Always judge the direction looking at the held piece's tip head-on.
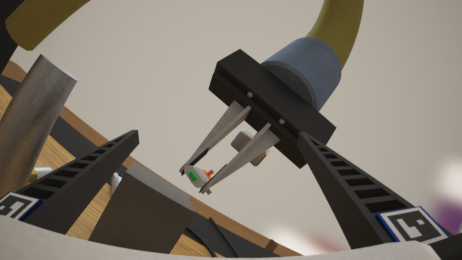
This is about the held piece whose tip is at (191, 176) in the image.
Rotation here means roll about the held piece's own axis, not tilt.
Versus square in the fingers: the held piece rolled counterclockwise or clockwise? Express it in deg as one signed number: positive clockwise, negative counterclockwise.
10
